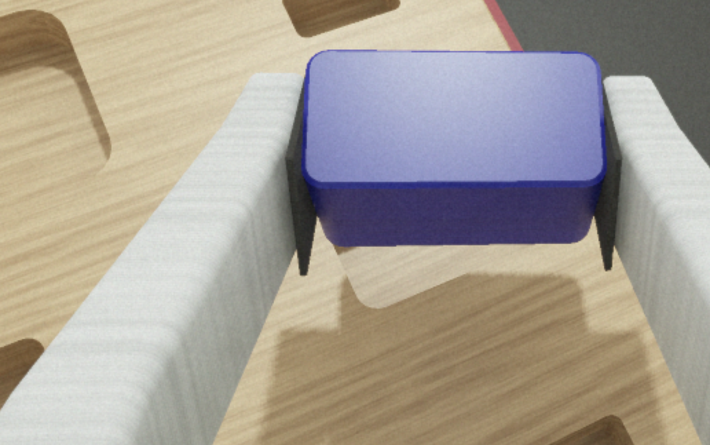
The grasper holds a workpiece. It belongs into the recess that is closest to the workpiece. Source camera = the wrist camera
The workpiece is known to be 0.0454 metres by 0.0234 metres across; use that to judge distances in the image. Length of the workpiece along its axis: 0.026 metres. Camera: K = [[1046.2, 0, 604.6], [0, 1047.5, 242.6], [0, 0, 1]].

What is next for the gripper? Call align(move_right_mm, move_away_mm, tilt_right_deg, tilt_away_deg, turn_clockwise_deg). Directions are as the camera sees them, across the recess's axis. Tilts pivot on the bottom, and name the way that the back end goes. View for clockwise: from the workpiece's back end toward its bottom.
align(-1.1, 6.8, 2, 3, -24)
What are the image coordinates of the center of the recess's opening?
(450, 216)
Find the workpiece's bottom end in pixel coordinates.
(458, 184)
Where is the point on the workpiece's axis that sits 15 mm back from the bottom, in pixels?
(457, 146)
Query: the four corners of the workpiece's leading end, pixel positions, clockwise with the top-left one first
(331, 127), (579, 127), (586, 240), (327, 244)
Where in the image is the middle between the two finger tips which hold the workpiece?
(457, 130)
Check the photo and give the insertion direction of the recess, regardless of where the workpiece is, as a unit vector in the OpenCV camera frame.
[-0.16, 0.40, 0.90]
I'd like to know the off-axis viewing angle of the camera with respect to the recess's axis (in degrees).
25 degrees
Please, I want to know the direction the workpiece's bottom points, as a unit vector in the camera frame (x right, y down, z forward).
[-0.12, 0.35, 0.93]
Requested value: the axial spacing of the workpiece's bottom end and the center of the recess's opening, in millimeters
28.4 mm
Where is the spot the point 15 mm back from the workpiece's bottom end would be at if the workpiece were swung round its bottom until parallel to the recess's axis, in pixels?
(461, 142)
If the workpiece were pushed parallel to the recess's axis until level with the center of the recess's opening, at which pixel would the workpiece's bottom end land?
(454, 248)
